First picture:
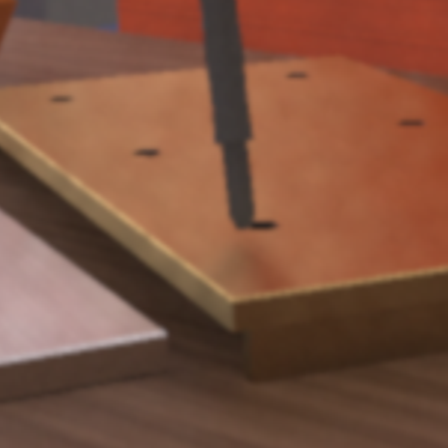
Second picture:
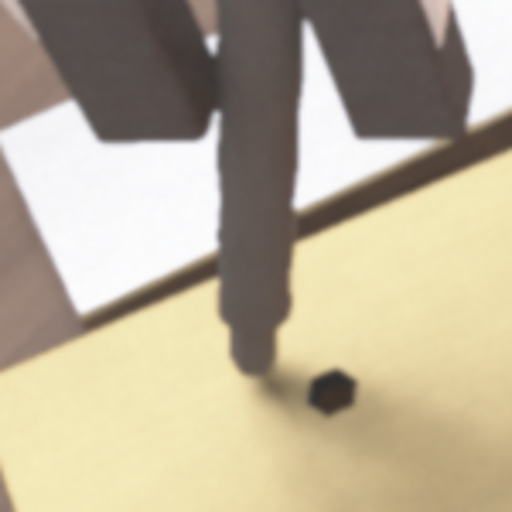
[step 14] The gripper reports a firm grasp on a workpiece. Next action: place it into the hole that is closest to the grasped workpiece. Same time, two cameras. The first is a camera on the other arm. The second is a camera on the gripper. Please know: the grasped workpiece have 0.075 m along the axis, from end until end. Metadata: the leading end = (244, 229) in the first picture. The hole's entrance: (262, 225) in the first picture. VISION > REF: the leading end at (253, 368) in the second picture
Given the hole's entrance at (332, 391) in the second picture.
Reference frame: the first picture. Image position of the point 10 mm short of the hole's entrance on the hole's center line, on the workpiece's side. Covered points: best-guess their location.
(261, 163)
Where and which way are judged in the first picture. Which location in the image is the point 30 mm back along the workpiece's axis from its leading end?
(222, 36)
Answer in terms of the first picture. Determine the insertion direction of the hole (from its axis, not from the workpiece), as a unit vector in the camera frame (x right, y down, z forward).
[0.02, 0.99, 0.15]
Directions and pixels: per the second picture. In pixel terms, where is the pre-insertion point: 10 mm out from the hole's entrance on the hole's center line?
(310, 357)
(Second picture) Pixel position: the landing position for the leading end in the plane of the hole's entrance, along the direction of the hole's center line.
(257, 373)
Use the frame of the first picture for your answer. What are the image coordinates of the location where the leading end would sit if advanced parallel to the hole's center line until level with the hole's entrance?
(244, 239)
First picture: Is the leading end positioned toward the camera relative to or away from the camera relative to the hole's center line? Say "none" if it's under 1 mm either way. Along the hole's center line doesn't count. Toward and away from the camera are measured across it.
toward
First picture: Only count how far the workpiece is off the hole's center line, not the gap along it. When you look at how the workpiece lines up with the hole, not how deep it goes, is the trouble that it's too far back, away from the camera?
No
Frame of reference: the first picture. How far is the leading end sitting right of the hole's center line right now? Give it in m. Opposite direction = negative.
-0.0029
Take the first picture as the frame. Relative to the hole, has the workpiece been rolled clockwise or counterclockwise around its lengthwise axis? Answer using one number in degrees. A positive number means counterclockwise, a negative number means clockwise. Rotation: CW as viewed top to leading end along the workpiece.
-21
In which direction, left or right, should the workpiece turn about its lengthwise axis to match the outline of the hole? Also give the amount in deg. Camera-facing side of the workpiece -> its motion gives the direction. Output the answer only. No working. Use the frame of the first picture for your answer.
right, 21 degrees
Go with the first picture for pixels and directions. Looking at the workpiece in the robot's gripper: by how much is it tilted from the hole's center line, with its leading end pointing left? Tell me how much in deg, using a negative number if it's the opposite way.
-5
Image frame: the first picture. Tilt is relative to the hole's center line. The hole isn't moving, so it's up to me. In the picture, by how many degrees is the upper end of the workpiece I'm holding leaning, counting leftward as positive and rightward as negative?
5°
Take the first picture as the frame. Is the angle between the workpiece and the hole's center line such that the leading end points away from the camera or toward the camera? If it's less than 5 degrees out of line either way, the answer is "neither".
toward
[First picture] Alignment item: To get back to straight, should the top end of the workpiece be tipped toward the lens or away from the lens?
The top end should be tipped 14° toward the lens.
